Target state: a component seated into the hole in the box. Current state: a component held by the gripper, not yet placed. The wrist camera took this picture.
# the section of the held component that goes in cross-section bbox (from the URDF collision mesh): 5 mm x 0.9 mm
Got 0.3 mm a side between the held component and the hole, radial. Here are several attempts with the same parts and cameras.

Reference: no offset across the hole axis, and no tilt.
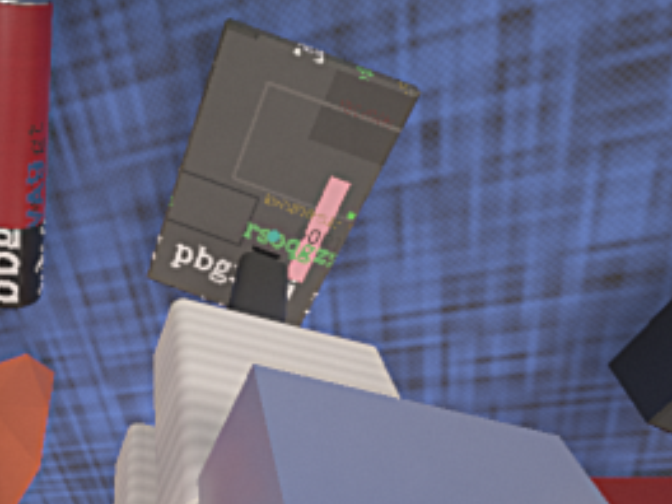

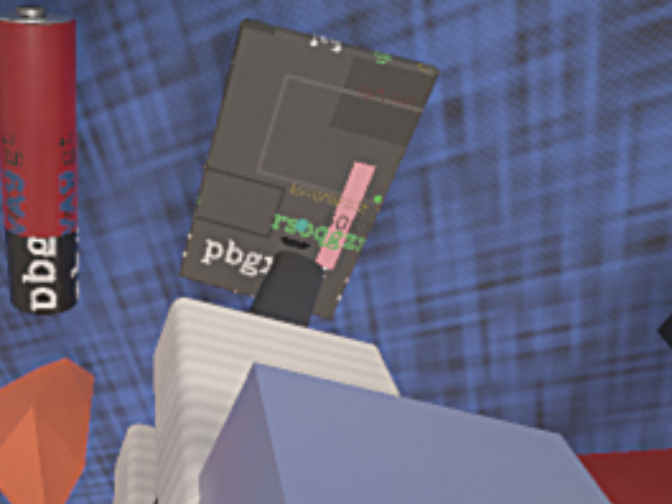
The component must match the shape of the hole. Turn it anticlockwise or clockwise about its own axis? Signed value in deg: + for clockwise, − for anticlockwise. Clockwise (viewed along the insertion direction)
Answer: -5

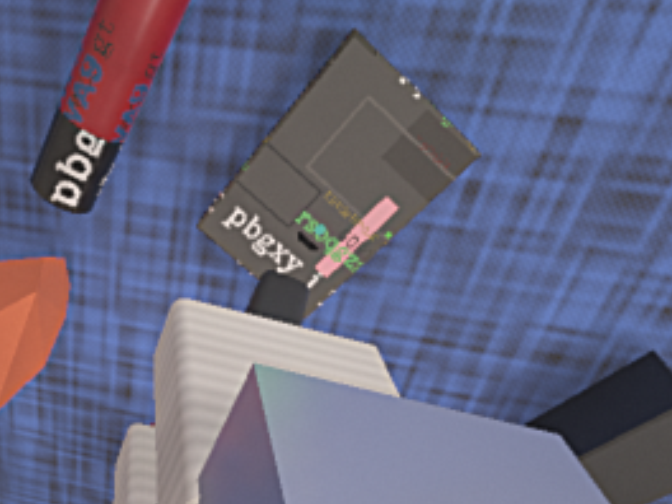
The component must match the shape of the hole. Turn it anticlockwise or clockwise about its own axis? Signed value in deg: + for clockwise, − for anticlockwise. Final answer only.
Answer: 20
